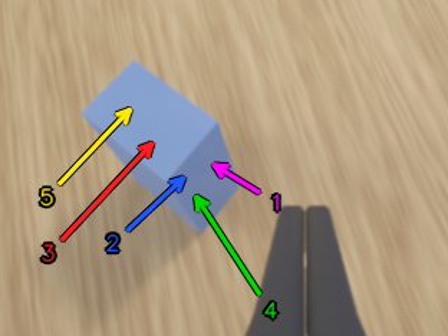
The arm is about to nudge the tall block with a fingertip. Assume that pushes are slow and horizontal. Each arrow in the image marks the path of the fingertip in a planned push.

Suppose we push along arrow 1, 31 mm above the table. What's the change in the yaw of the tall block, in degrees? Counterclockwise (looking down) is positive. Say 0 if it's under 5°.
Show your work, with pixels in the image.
The push goes from [258, 192] to [214, 165].
In the image, it goes mostly left.
The center of mass is at [170, 154]. Projected to the push's height, it's at [176, 163].
The push's line passes above the center of mass.
Pushing left, above the center of mass, turns it counterclockwise.
Answer: 10
